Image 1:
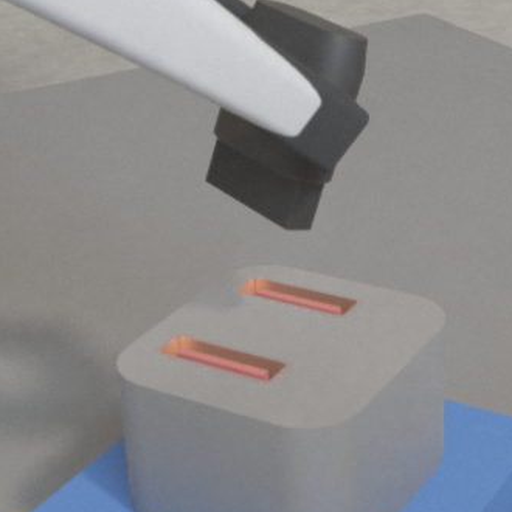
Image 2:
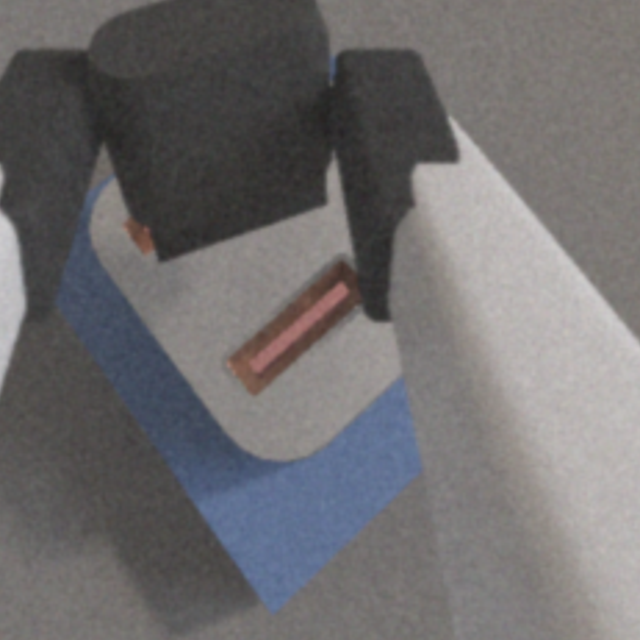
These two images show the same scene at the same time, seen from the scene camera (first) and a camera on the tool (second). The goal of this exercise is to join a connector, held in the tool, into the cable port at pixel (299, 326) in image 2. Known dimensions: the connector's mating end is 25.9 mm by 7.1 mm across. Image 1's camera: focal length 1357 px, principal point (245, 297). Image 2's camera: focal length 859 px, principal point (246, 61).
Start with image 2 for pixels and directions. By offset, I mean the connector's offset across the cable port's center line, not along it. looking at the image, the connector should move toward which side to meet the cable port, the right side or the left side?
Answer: the right side
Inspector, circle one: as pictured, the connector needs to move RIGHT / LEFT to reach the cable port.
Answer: Right
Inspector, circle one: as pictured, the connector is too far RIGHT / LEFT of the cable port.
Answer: Left
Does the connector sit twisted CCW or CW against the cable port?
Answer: It sits twisted 18° CW.
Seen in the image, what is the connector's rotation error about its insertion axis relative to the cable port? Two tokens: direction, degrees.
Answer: clockwise 18
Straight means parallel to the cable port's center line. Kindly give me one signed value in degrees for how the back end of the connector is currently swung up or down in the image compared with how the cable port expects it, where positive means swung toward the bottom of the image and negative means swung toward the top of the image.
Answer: -20°
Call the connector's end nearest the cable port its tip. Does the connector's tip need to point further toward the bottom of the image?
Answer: No
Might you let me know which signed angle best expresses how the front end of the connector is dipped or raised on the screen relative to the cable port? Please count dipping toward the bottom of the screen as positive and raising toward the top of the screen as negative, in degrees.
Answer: +20°
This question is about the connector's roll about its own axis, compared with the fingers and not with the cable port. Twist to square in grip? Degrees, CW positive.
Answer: +19°
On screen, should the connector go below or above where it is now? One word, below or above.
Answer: below
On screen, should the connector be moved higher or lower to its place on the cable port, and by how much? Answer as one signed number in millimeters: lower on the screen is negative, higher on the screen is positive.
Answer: -12 mm
